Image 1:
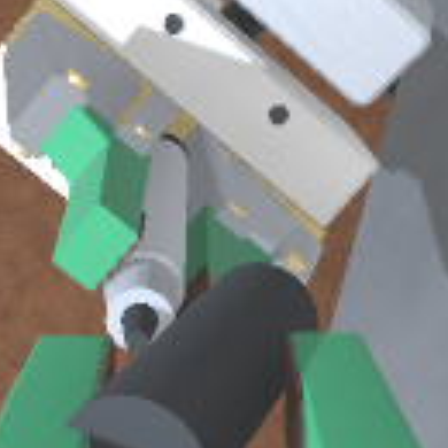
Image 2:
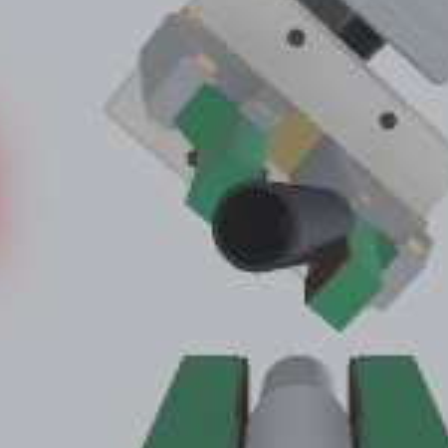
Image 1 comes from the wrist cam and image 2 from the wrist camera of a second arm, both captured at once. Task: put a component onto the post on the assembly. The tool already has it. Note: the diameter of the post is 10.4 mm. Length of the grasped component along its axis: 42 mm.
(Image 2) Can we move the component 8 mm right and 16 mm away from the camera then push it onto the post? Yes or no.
No. Swing the component's back end 15° left and 11° toward the camera, pivoting on its leading end. Then make that move, and guide it straight on.
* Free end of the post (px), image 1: (136, 342)
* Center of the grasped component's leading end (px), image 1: (261, 317)
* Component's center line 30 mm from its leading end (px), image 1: (179, 415)
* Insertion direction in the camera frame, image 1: [-0.01, -0.29, 0.96]
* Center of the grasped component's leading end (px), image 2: (255, 226)
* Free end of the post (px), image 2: (298, 365)
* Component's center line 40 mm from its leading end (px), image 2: (316, 224)
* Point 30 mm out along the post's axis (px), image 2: (298, 302)
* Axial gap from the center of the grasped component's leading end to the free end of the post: 14 mm
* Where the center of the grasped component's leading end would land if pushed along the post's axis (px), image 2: (250, 250)
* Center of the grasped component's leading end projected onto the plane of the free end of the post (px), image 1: (255, 281)
